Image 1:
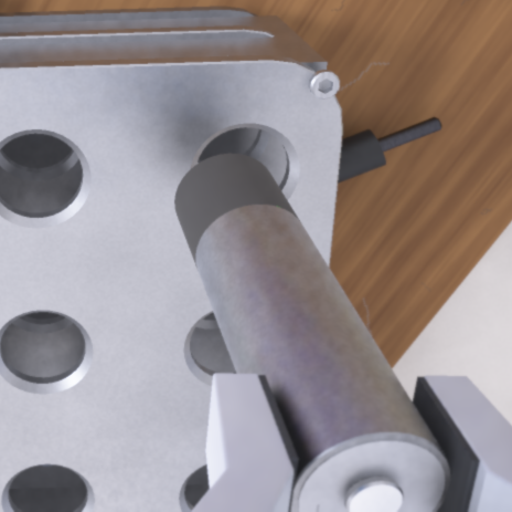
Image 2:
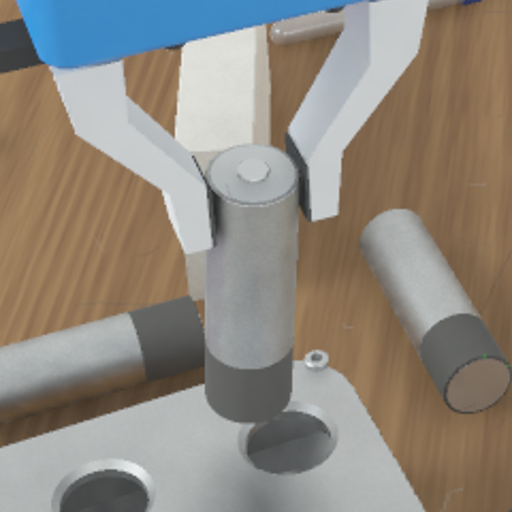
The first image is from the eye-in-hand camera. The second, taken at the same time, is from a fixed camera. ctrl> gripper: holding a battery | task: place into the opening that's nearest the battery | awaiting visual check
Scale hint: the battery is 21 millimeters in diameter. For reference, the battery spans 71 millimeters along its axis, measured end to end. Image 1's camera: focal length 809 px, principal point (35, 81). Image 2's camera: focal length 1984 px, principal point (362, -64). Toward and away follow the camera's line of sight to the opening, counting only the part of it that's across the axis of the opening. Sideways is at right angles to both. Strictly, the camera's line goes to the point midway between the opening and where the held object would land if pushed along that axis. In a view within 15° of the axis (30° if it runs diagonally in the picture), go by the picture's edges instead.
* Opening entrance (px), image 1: (244, 174)
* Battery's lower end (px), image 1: (224, 196)
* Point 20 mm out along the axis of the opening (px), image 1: (268, 217)
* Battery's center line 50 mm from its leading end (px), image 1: (313, 377)
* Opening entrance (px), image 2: (288, 437)
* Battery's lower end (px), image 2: (248, 391)
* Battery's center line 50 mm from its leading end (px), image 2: (251, 239)
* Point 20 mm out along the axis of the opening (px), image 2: (282, 377)
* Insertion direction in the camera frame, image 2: [0.04, 0.86, 0.52]
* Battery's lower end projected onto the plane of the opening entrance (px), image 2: (253, 439)
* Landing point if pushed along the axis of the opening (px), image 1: (209, 163)
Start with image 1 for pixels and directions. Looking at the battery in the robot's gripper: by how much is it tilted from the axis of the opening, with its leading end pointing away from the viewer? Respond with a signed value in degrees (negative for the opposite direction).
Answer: -6
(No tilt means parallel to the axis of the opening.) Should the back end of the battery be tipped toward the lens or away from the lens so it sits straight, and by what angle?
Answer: Toward the lens, 6°
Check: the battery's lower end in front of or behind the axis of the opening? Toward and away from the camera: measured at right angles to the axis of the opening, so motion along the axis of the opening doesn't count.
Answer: In front
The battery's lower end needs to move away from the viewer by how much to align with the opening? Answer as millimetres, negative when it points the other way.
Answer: 6
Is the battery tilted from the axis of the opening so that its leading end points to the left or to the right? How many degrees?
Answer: Left, 1°
